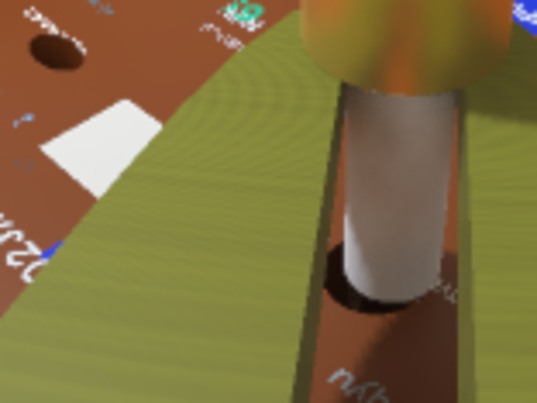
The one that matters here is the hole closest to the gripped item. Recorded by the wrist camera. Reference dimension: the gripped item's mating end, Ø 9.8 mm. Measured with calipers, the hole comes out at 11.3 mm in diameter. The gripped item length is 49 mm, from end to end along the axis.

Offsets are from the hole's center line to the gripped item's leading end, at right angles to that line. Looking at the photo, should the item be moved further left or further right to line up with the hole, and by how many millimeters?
Further left, 2 mm
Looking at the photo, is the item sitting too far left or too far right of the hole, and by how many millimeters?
Too far right, 2 mm
